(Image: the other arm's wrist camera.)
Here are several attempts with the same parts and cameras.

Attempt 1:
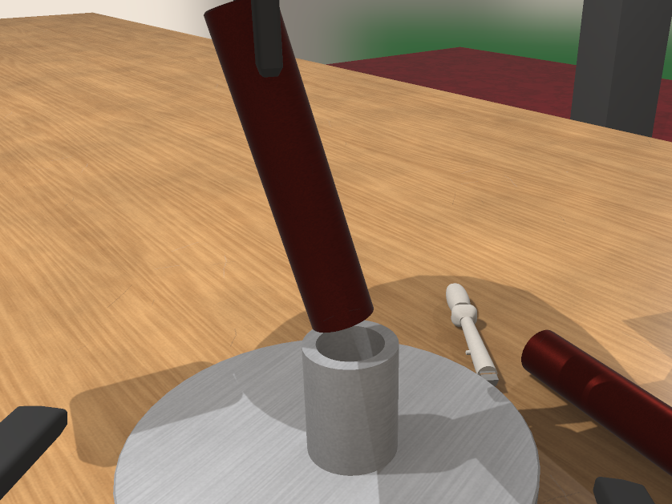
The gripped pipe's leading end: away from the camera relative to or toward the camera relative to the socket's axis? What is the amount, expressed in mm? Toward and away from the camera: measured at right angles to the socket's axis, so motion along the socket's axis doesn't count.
Toward, 1.4 mm

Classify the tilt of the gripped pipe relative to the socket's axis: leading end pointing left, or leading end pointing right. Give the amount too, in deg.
Right, 16°
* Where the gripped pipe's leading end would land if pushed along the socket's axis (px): (343, 346)
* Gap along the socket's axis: 8.1 mm

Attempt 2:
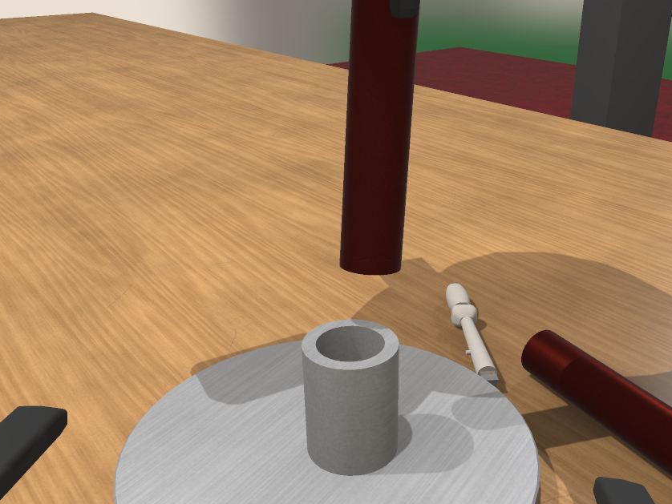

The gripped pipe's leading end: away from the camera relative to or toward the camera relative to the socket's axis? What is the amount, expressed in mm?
Away, 11.4 mm

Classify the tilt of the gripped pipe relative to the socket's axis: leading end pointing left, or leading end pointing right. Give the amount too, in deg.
Left, 4°
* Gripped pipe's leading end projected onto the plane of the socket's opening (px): (370, 320)
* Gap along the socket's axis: 15.5 mm

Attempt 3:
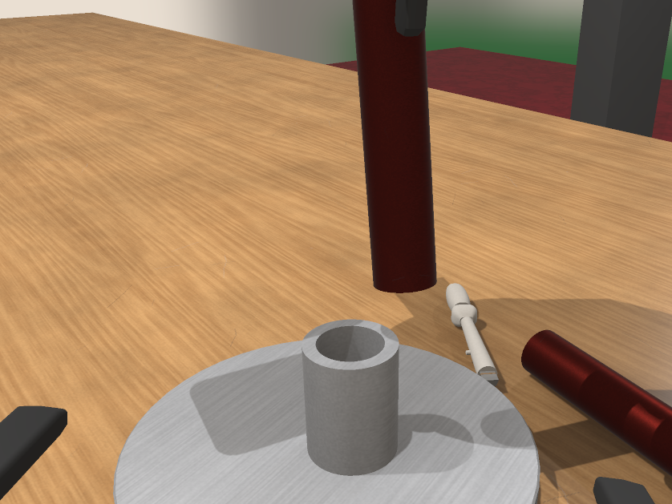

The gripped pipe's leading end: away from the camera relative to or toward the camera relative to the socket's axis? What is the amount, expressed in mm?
Away, 4.8 mm

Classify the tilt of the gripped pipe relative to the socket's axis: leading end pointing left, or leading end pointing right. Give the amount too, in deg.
Right, 4°
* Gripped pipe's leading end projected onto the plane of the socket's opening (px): (404, 333)
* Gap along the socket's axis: 14.2 mm

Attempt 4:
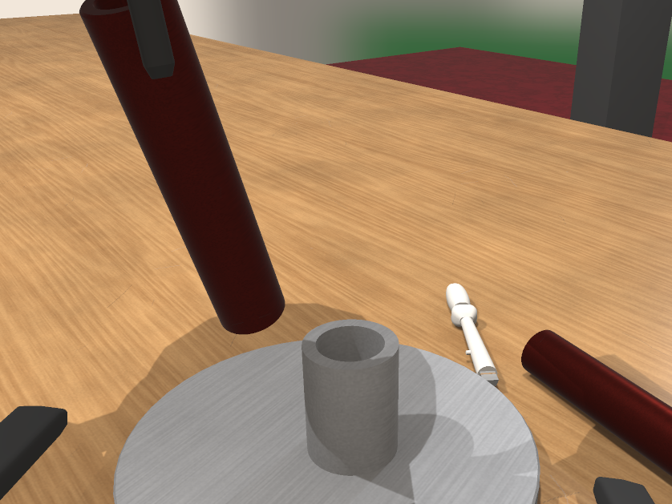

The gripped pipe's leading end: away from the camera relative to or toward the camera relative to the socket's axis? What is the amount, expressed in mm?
Toward, 3.7 mm

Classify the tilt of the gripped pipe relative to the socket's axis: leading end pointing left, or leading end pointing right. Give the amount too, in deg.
Right, 11°
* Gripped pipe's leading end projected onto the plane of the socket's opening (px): (256, 357)
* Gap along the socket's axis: 12.9 mm

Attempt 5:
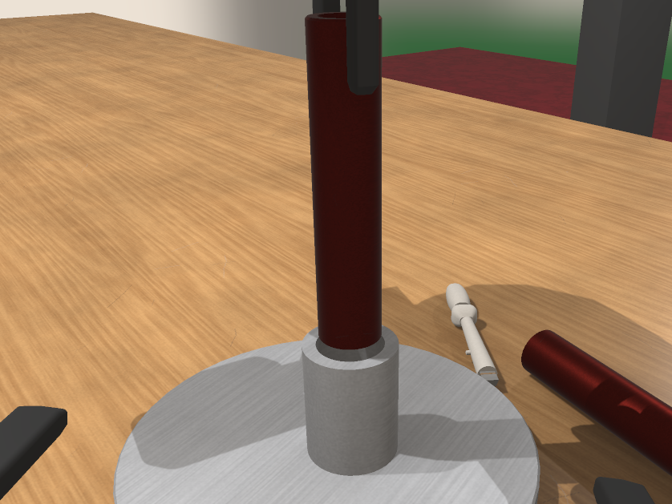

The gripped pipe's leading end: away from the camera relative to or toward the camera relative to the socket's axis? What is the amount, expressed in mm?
0.0 mm

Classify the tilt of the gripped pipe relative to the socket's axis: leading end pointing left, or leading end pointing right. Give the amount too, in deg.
0°
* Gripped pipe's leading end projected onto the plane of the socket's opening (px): (350, 343)
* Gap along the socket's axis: 2.8 mm
